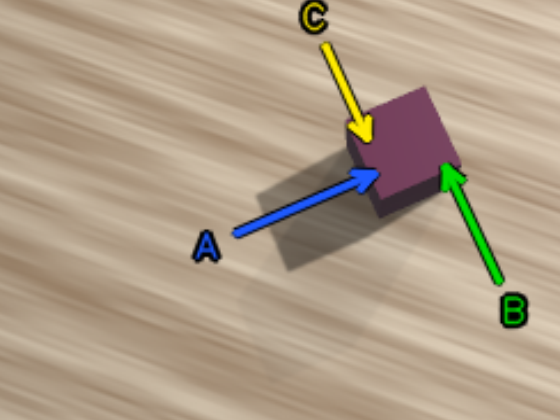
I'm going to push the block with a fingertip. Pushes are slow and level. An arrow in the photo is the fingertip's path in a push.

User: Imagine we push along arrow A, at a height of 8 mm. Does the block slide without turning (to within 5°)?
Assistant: Yes.
